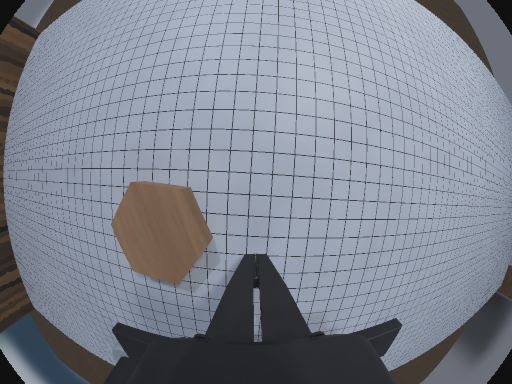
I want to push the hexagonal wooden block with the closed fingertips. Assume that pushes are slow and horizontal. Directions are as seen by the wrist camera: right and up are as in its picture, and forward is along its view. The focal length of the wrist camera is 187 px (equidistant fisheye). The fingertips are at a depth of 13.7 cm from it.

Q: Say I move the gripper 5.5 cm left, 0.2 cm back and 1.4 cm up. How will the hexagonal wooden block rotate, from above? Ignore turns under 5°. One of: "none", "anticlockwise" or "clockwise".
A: none
